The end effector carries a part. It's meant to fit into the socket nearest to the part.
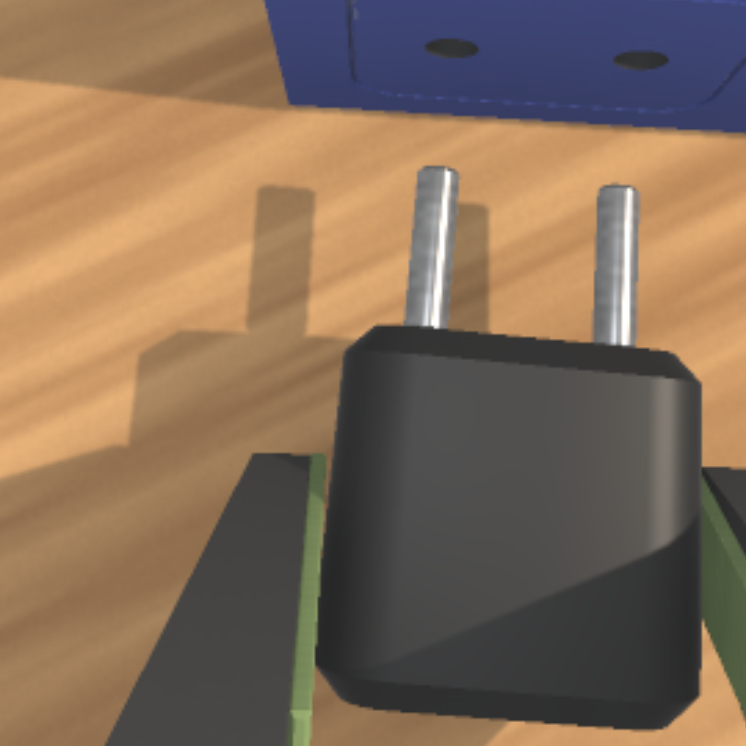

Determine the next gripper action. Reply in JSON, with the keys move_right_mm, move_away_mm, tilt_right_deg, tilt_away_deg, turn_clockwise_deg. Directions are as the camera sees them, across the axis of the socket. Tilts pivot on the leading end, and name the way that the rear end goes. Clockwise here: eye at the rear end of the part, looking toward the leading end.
{"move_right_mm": 1.6, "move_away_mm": -9.5, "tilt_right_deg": 2, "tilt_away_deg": -3, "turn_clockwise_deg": -3}

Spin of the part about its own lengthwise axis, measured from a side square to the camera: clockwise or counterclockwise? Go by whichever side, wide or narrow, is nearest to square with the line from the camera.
Clockwise
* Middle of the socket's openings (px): [546, 54]
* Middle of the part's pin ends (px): [529, 178]
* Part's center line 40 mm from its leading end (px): [504, 604]
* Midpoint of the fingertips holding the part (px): [502, 503]
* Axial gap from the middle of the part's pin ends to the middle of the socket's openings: 10.2 mm
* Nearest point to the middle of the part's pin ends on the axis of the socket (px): [545, 153]
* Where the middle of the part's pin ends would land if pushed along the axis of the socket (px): [530, 86]
